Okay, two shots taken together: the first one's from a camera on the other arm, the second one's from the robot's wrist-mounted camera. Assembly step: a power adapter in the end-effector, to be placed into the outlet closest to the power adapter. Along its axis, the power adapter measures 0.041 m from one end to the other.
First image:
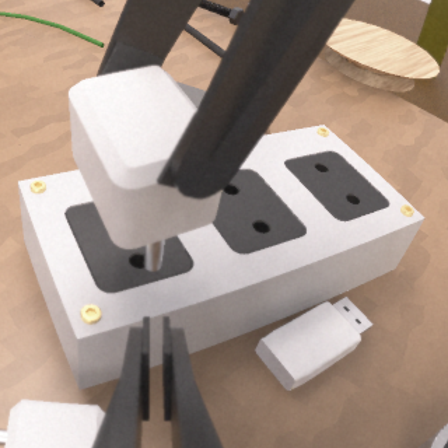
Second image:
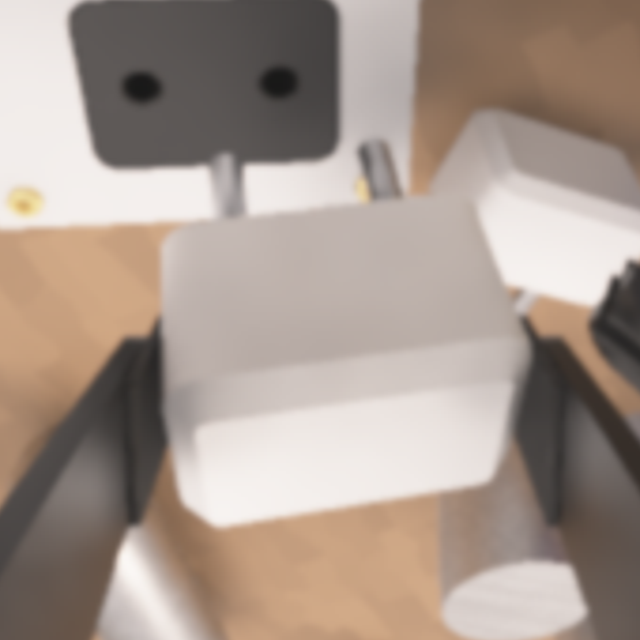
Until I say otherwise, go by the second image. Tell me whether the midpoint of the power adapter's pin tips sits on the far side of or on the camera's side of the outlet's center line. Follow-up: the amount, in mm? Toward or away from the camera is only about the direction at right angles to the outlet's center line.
1.7 mm to the far side
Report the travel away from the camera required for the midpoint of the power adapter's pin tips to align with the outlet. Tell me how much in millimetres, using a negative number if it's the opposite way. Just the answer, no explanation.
-1.7
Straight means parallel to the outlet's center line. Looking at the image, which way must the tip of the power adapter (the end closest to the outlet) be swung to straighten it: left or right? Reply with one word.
right
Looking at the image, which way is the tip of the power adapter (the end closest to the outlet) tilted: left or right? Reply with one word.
left
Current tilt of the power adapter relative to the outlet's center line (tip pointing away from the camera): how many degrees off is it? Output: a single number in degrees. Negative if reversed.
-5
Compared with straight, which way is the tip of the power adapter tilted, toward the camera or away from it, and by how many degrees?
Toward the camera, 5°
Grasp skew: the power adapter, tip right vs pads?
No
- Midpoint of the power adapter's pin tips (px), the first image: [137, 236]
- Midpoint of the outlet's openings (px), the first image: [126, 237]
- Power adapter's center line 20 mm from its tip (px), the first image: [140, 182]
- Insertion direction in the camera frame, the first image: [-0.10, 0.77, 0.63]
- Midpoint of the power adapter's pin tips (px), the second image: [299, 155]
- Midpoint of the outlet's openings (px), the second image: [210, 86]
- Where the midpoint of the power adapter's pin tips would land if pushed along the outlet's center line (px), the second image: [297, 99]
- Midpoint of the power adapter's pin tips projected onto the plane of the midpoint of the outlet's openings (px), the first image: [134, 268]
